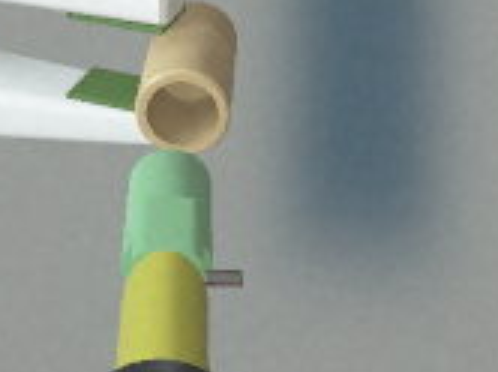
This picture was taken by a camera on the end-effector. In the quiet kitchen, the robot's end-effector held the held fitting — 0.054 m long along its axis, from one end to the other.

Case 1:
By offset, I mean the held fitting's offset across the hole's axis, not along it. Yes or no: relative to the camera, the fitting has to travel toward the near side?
No
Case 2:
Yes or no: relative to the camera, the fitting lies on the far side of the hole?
No
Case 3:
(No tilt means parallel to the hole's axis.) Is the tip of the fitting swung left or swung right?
It's swung left.
